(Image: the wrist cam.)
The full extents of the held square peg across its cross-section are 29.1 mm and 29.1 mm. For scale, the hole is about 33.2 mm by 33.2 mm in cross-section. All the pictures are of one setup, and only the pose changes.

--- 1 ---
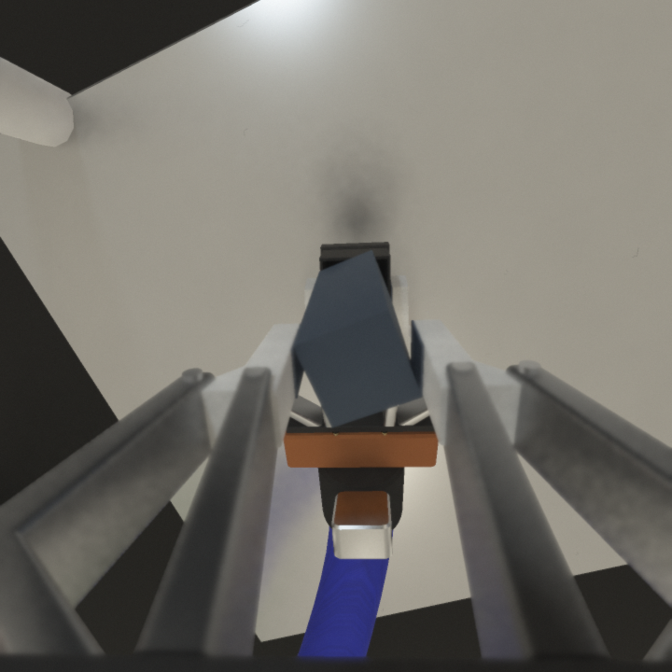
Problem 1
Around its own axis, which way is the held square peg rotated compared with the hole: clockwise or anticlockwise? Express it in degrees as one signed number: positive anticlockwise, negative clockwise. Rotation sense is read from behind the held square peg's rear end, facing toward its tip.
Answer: 20
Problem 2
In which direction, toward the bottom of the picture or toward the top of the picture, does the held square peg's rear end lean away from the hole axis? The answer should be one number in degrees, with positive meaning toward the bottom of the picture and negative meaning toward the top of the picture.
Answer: 0
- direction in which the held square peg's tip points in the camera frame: [0.04, -0.35, 0.93]

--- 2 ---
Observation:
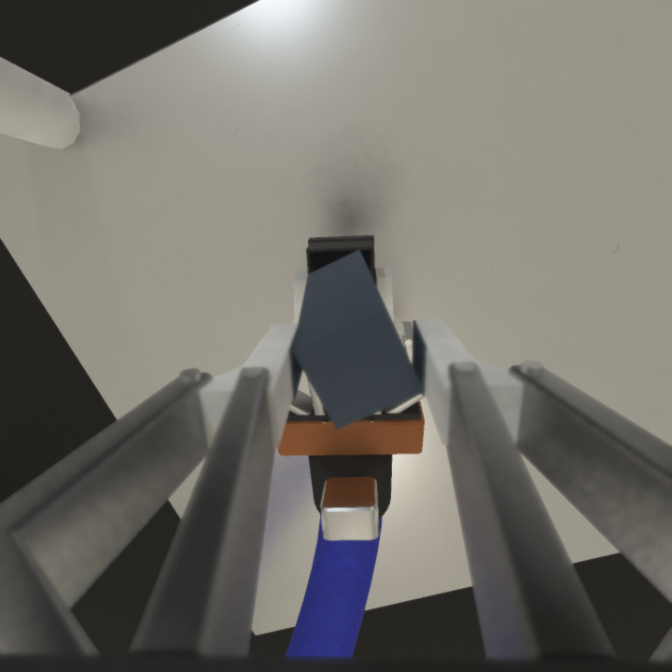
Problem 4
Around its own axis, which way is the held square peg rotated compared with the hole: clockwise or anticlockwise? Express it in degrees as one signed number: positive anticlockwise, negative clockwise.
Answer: 23
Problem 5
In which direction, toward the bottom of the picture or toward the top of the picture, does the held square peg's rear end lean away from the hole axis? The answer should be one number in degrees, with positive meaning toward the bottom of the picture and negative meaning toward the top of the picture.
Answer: 0
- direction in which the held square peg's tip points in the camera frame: [-0.02, -0.35, 0.94]

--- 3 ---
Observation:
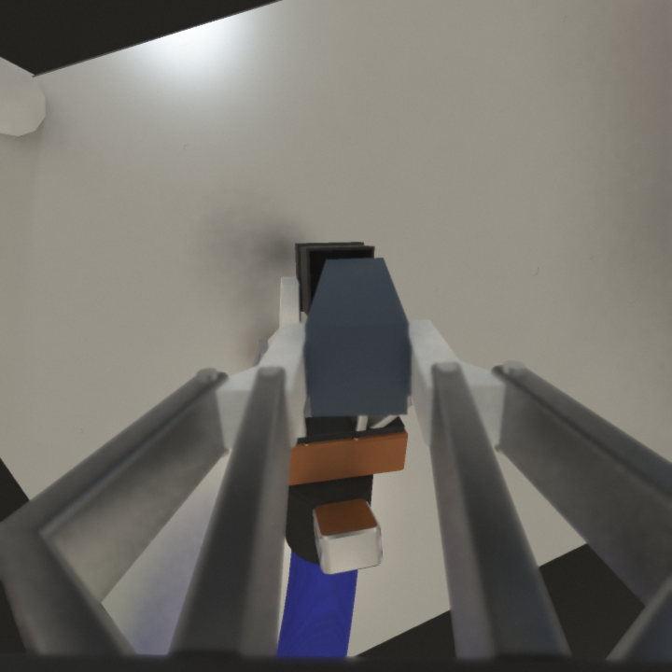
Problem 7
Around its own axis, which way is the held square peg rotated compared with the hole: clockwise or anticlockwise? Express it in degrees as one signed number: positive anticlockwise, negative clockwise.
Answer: 2
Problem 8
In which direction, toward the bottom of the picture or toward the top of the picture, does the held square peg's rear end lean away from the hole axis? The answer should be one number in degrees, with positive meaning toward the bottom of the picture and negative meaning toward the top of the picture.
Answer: 7
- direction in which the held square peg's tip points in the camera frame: [0.04, -0.35, 0.93]

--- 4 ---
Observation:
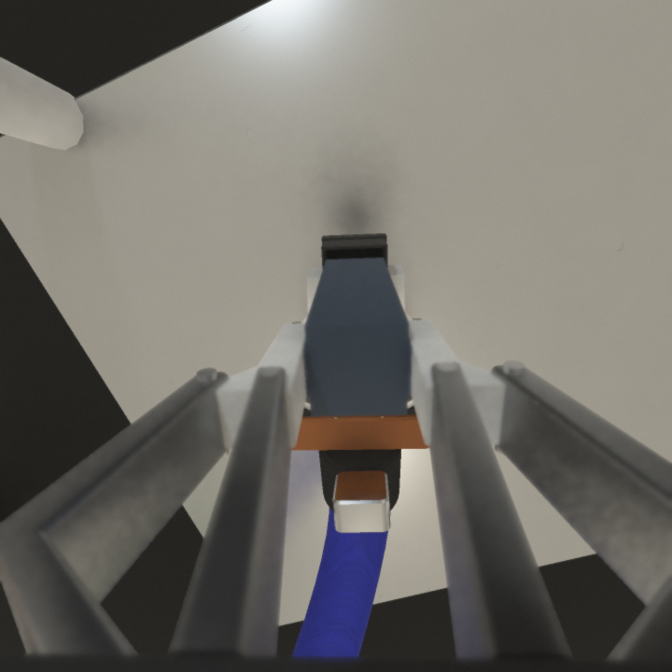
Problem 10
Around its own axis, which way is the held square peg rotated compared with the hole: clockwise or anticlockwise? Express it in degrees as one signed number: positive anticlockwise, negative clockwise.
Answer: 0
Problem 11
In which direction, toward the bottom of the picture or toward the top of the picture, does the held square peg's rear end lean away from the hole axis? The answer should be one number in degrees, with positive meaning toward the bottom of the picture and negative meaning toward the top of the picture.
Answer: 0
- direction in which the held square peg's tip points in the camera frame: [0.04, -0.35, 0.93]

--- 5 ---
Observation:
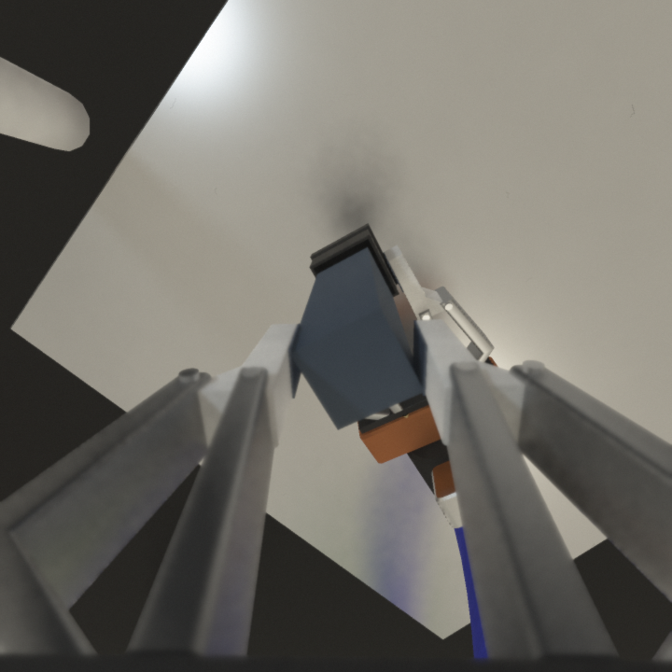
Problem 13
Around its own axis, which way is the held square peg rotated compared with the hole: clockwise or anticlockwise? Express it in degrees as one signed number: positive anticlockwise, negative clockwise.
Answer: 0
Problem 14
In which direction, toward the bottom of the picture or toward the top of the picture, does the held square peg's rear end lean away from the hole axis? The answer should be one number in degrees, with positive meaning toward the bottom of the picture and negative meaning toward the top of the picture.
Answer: 0
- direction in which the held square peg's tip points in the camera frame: [0.04, -0.36, 0.93]
